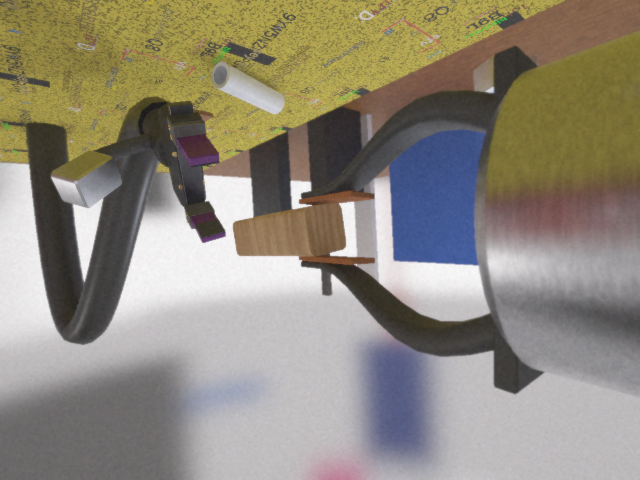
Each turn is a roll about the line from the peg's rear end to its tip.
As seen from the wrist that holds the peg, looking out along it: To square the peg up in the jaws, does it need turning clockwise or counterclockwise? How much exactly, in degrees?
9° clockwise
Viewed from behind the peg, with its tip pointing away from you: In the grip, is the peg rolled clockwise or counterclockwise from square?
Counterclockwise
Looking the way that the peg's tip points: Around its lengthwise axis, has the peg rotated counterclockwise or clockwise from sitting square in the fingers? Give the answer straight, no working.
Counterclockwise
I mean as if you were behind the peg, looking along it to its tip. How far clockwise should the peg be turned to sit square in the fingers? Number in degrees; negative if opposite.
9
